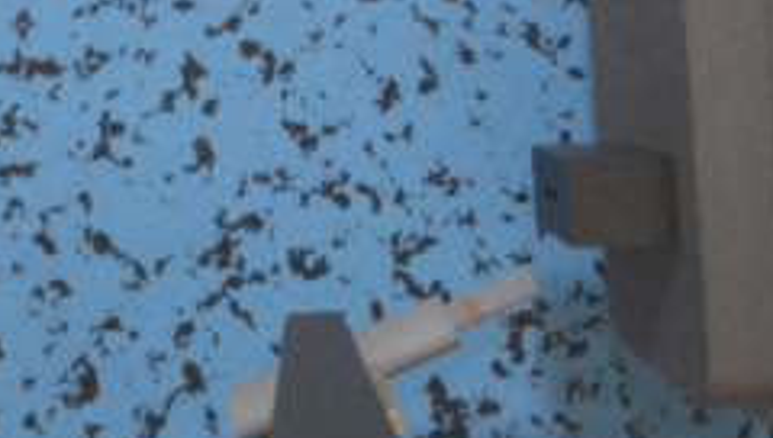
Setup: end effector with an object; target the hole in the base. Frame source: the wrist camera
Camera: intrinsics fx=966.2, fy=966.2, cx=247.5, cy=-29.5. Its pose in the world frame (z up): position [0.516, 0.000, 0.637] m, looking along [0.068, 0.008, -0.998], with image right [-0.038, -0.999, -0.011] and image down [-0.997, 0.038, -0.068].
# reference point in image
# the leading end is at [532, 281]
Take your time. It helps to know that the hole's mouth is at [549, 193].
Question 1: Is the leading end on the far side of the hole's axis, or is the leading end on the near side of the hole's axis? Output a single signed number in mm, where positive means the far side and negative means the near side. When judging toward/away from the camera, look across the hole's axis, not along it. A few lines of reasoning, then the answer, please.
Leading end at [532, 281], hole at [549, 193]
Gap along the axis ≈ 2.3 mm
Pushed straight in, it lands at [552, 281]
Its miss has a component of 7.7 px to the far side
Scale that way ≈ 2.47 px/mm
Offset = 7.7 / 2.47 = 3.1 mm
Answer: 3.1
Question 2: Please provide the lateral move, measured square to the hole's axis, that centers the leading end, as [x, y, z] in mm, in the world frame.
[10.1, 0.0, 1.0]
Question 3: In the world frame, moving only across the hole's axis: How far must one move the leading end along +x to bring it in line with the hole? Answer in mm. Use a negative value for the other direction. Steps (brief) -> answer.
Move toward the bottom of the picture ≈ -9.7 mm, along [-0.98, 0.00, 0.21]
Move to the far side ≈ -3.1 mm, along [-0.21, 0.00, -0.98]
x: -9.7 × -0.98 + -3.1 × -0.21 = 10.2 mm
Answer: 10.2
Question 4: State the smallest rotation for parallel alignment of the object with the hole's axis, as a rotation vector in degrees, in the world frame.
[1, 0, -22]
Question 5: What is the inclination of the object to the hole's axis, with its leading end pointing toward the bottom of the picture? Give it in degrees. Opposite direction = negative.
-21
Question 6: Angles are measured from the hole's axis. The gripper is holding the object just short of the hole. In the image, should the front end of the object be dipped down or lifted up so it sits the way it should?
down
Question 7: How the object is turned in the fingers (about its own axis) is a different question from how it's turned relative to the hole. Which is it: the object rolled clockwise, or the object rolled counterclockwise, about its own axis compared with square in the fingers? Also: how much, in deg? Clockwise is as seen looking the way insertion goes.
Hard to tell from this view: probably between 24 deg clockwise and 9 deg counterclockwise. A closer look or another angle would help.
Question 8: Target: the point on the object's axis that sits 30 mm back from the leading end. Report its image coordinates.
[294, 389]
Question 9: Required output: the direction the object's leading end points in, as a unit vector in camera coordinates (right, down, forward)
[0.91, -0.41, 0.01]
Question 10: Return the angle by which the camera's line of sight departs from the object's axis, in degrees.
82 deg
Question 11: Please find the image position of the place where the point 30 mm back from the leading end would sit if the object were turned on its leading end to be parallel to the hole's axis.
[271, 291]
